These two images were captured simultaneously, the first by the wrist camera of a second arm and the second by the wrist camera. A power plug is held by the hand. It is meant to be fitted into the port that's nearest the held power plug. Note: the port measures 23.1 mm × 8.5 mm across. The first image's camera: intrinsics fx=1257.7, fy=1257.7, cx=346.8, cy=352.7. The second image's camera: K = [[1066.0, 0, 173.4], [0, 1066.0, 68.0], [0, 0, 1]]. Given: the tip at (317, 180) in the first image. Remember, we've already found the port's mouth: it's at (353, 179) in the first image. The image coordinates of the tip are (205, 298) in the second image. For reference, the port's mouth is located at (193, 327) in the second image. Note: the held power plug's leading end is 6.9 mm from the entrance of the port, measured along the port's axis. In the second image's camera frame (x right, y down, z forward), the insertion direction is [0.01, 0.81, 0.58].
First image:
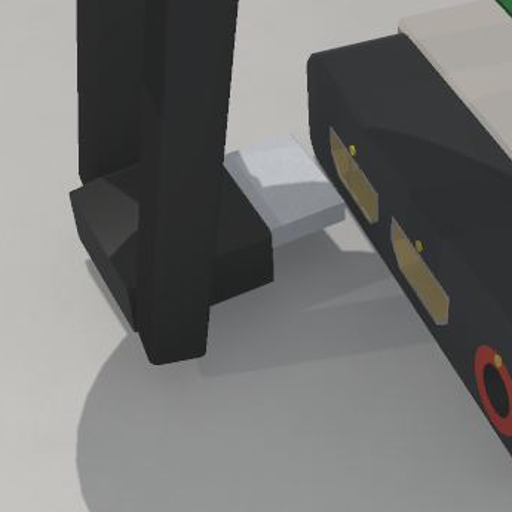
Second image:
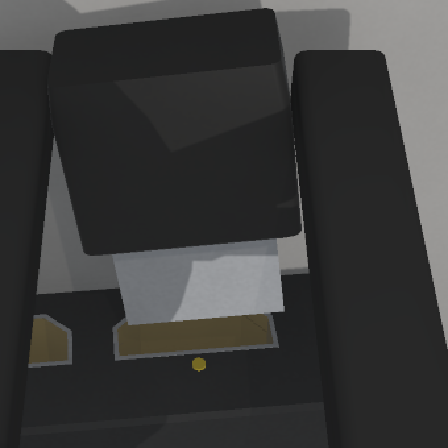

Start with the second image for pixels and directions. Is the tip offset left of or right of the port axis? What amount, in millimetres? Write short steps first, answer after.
Tip at (205, 298), port at (193, 327)
Gap along the axis ≈ 6.9 mm
Pushed straight in, it lands at (205, 330)
Its miss has a component of 11.4 px right
Scale that way ≈ 6.6 px/mm
Offset = 11.4 / 6.6 = 1.7 mm
Answer: 1.7 mm right

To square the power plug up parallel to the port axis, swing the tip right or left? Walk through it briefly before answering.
Tip at (205, 298)
30 mm back along its center line: (179, 140)
If it were straight, that would be at (206, 141)
The difference has a component of 27.3 px left
At about 7.6 px/mm, that's 27.3 / 7.6 = 3.6 mm
Its back end leans asin(3.6 / 30) = 7° that way, so its tip points right
Answer: left

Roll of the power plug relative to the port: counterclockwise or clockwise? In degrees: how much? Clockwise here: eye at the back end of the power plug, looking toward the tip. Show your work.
Across its tip, its midline runs from (129, 305) to (282, 291)
Matched to the port, that would run from (129, 310) to (281, 286)
So it's rolled about 5° clockwise
Answer: 5° clockwise

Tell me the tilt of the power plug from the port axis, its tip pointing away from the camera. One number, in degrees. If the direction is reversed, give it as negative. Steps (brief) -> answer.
Tip at (205, 298)
30 mm back along its center line: (179, 140)
If it were straight, that would be at (206, 141)
The difference has a component of 2.1 px away from the camera
At about 4.85 px/mm, that's 2.1 / 4.85 = 0.4 mm
Its back end leans asin(0.4 / 30) = 1° that way, so its tip points toward the camera
Answer: -1

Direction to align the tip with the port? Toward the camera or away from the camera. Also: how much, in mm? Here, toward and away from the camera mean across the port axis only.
0.5 mm away

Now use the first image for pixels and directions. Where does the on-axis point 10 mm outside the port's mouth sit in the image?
(306, 192)

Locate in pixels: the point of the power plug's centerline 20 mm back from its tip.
(224, 215)

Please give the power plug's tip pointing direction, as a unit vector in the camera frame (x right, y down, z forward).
[0.87, -0.37, 0.31]

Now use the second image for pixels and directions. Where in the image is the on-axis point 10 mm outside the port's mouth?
(193, 281)

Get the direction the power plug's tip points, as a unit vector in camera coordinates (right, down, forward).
[0.13, 0.82, 0.56]

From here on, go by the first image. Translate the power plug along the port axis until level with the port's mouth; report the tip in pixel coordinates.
(350, 172)

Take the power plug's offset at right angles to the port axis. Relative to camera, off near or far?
Far

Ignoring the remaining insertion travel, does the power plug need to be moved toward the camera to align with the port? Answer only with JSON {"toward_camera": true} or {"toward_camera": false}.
{"toward_camera": true}
